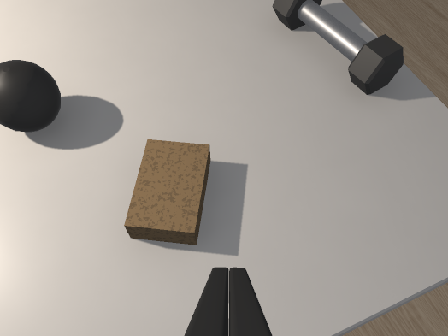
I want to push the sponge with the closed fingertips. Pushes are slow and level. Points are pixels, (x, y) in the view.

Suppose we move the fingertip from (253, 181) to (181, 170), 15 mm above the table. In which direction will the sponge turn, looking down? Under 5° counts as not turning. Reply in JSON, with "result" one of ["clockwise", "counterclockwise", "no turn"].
{"result": "counterclockwise"}
